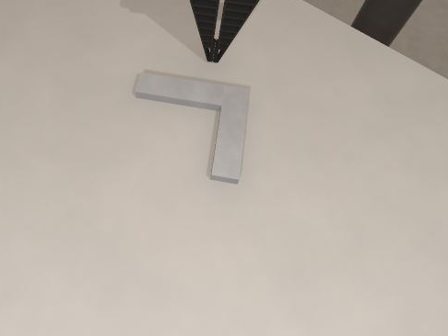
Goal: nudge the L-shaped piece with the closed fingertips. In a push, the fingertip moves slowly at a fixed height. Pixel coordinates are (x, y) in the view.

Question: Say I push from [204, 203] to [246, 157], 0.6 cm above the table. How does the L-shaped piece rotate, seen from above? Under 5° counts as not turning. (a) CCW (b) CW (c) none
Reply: a
